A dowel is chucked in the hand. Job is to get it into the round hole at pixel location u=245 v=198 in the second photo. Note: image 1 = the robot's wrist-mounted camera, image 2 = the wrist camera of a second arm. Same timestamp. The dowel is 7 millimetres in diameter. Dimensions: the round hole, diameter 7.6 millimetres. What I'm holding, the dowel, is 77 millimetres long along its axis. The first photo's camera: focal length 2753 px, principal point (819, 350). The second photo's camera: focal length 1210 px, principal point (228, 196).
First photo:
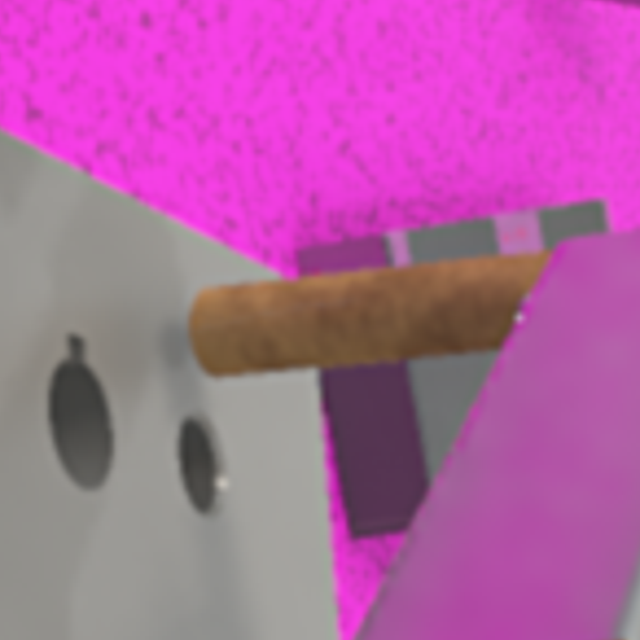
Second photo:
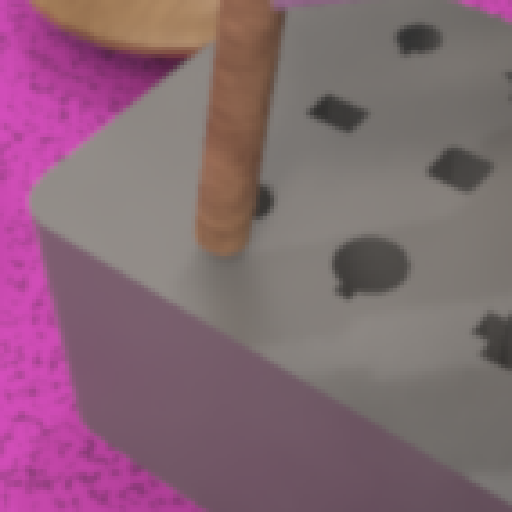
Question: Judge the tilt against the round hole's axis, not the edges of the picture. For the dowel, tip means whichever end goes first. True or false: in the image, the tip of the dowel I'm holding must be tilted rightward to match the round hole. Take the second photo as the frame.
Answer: True
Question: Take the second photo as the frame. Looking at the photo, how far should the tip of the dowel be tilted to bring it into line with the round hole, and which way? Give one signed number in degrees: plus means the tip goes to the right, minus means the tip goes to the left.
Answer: 9°
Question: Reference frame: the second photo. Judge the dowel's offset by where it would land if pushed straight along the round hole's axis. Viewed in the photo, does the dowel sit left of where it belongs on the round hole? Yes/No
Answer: Yes
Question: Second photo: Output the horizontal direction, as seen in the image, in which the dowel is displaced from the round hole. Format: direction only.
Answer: left
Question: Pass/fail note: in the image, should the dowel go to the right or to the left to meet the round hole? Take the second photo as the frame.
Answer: To the right
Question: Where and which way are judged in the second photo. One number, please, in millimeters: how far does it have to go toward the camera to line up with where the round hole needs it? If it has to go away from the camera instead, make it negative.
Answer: -9.4 mm
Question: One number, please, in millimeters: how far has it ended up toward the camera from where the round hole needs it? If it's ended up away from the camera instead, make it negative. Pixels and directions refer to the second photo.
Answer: +9.4 mm
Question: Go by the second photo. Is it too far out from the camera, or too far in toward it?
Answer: Too far in toward the camera, 9.4 mm.
